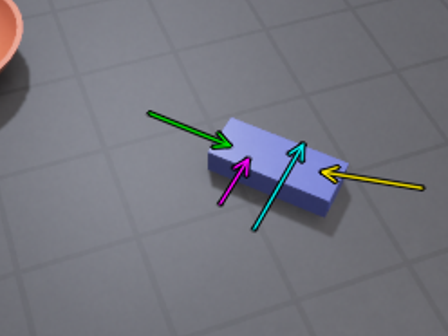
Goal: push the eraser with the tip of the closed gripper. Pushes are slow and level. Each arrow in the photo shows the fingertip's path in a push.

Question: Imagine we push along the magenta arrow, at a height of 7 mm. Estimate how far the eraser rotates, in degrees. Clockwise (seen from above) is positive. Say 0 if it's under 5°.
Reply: 32
